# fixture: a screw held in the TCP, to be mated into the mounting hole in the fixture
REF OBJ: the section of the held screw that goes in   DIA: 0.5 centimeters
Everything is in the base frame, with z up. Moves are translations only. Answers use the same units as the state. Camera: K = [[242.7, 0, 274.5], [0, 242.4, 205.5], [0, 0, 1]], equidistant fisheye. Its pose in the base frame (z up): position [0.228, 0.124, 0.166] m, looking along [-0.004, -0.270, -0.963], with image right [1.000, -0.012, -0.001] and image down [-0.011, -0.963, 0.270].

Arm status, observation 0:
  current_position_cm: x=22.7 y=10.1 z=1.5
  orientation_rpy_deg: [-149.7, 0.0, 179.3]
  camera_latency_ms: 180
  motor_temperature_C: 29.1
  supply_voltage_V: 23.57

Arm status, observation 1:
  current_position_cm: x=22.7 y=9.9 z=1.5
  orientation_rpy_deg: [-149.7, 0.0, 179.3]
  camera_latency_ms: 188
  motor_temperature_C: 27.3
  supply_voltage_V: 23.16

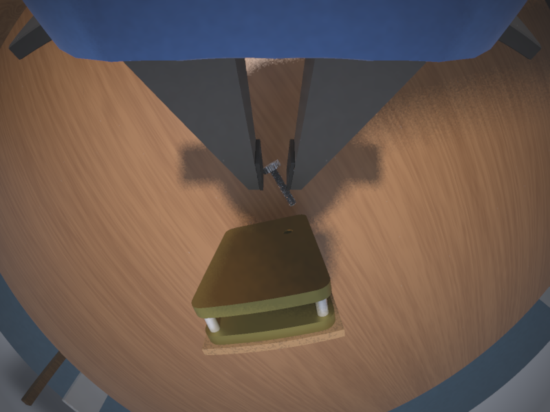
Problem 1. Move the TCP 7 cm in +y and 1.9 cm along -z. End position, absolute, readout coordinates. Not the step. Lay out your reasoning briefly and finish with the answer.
Now at x=22.7 y=9.9 z=1.5
Move by x=0.0 y=7.0 z=-1.9
x: 22.7 + 0.0 = 22.7
y: 9.9 + 7.0 = 16.9
z: 1.5 - 1.9 = -0.4
Answer: x=22.7 y=16.9 z=-0.4
